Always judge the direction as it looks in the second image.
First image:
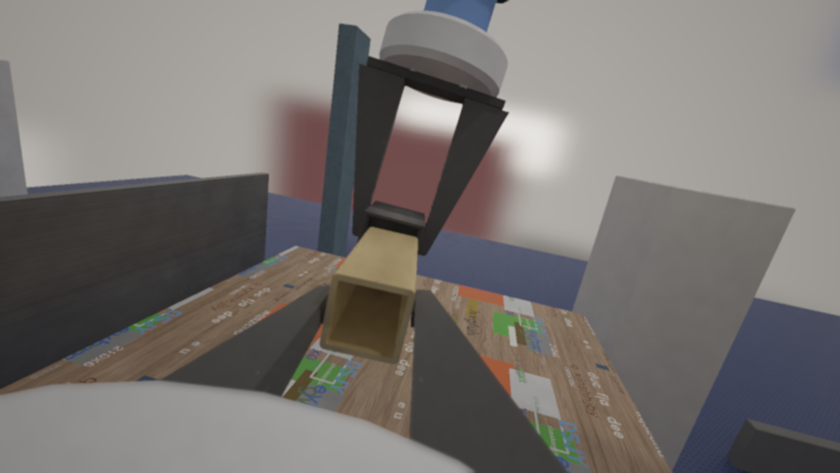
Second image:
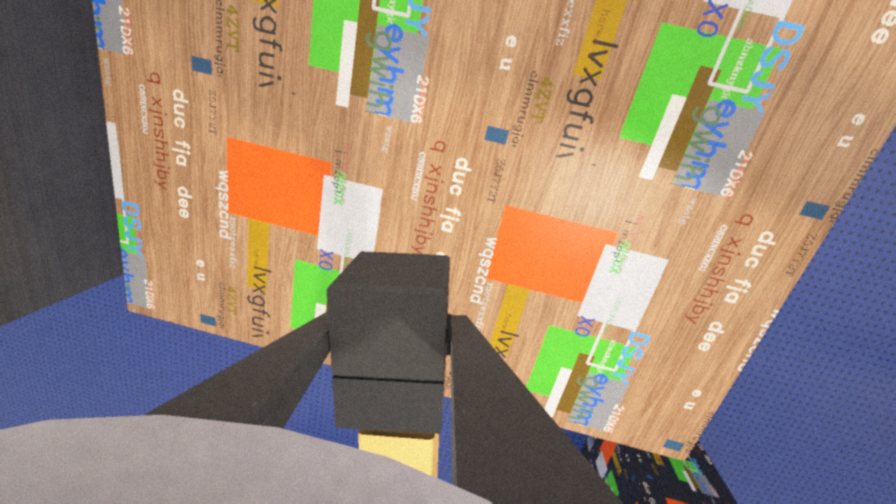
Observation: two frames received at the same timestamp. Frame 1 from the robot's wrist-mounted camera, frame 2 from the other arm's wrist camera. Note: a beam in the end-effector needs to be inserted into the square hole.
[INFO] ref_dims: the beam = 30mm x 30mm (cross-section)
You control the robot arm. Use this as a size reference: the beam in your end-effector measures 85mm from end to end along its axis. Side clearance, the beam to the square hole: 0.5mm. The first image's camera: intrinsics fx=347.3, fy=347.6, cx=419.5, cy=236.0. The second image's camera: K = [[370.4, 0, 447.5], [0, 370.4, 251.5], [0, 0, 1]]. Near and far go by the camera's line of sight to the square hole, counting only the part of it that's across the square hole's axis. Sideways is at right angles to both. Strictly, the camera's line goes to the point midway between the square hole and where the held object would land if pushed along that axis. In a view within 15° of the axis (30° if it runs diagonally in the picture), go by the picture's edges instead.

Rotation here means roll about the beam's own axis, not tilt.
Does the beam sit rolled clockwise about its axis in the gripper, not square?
no

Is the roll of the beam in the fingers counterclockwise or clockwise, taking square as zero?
counterclockwise
